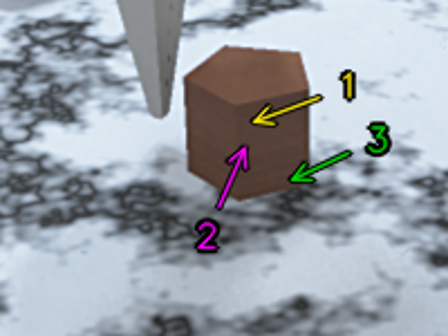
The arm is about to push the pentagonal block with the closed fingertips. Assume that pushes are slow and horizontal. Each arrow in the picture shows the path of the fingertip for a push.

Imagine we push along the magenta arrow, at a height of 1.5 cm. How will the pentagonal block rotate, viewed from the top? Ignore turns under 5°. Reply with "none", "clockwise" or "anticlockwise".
none
